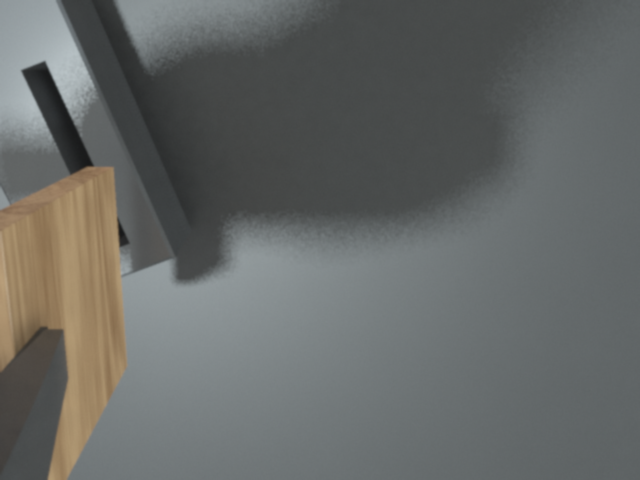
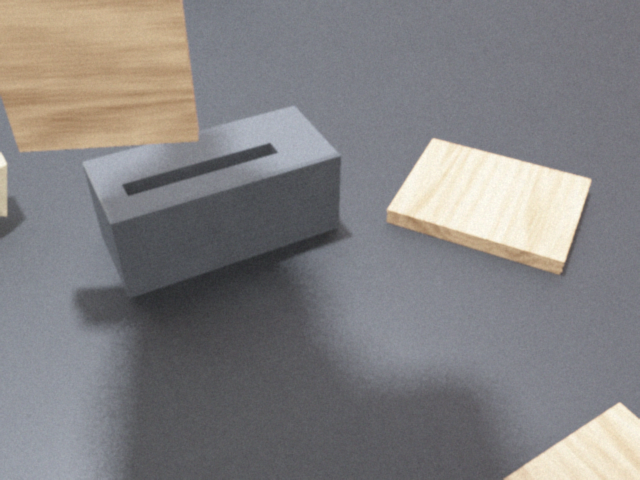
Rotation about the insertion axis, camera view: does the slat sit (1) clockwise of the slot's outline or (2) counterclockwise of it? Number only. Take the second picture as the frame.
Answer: 1
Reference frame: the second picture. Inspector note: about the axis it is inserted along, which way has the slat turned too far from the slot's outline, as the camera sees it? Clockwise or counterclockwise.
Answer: clockwise
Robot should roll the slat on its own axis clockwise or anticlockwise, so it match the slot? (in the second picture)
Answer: anticlockwise
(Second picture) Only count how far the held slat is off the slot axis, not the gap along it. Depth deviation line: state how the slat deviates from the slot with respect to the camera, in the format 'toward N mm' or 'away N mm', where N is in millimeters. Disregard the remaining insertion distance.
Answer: toward 7.7 mm
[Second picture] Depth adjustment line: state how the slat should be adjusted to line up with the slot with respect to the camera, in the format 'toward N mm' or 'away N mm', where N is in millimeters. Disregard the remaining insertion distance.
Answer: away 7.7 mm
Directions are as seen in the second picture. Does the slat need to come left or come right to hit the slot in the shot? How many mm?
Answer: Right, 25.6 mm
